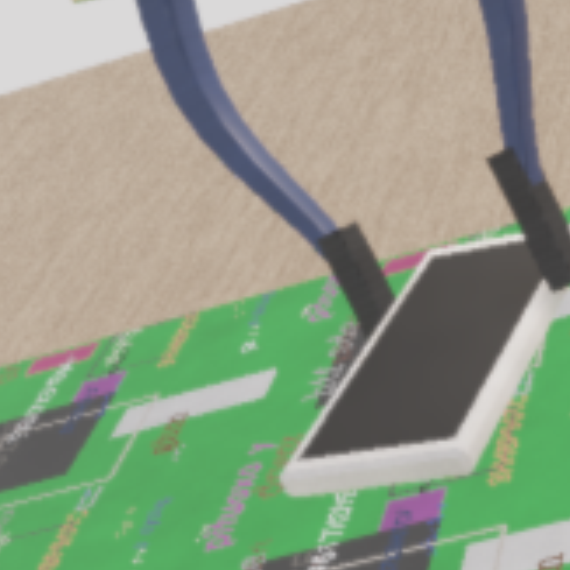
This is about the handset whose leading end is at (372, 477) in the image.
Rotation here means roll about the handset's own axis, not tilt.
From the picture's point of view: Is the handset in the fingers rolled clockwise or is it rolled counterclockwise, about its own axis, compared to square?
Clockwise

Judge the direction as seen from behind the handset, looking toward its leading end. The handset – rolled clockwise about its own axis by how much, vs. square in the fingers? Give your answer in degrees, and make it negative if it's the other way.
-13.3

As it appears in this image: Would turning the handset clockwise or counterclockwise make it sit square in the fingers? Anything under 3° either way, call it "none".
Counterclockwise
